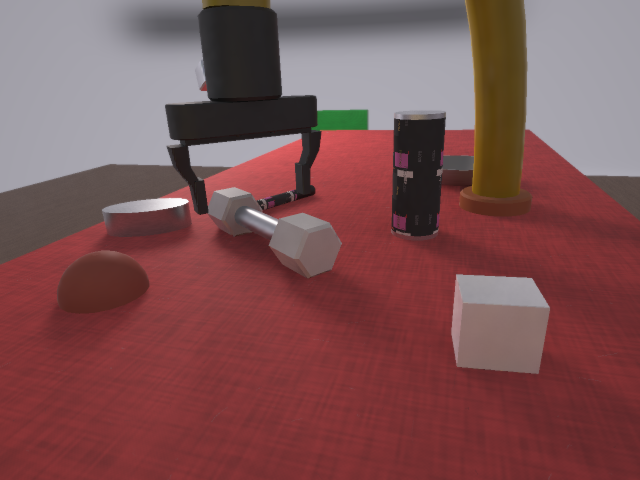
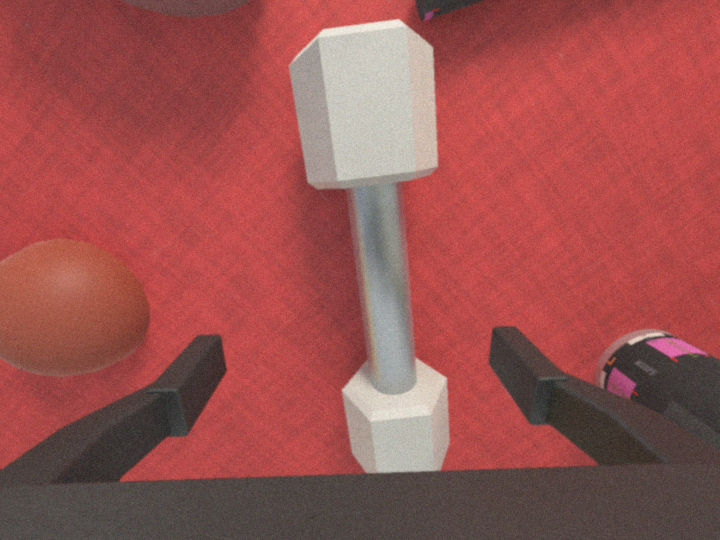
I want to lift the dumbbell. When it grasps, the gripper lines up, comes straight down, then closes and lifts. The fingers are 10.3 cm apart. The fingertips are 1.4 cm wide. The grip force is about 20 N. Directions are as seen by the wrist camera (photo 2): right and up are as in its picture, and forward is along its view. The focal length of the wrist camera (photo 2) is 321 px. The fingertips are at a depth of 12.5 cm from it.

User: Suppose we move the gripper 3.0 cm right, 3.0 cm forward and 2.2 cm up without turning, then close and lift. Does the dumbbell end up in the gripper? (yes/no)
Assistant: yes
